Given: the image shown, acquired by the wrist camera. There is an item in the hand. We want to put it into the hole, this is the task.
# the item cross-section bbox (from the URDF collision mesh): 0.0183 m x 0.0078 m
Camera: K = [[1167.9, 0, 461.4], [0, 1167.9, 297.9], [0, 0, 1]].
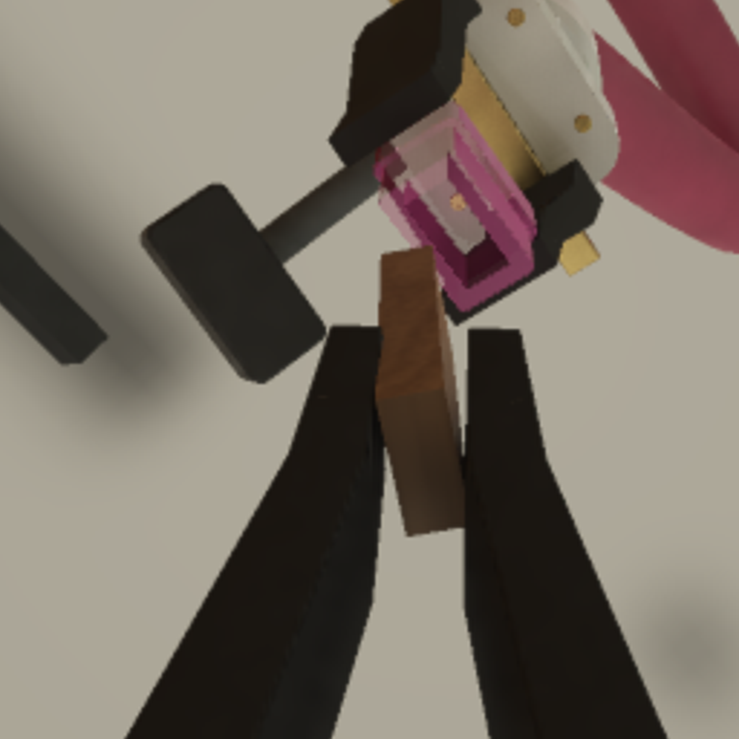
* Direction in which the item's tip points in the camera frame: [-0.05, -0.38, 0.93]
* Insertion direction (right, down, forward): [-0.02, -0.47, 0.88]
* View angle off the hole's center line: 25°
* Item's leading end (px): [417, 305]
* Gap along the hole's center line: 0.0285 m
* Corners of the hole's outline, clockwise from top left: [403, 206], [447, 177], [510, 263], [467, 289]
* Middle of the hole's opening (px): [457, 235]
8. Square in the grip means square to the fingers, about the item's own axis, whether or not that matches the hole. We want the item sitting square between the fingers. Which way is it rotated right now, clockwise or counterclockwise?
Right now it's rotated counterclockwise, by 11°.
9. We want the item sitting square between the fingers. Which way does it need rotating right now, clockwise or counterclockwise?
It needs rotating clockwise, by 11°.
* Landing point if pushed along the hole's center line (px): [419, 227]
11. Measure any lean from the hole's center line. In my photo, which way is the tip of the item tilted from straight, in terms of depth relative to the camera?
Away from the camera
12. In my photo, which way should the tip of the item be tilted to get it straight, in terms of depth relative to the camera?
Toward the camera
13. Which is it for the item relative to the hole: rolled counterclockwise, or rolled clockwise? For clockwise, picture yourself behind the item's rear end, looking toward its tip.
Clockwise
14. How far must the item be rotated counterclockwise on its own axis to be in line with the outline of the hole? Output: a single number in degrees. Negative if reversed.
24
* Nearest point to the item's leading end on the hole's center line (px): [461, 313]
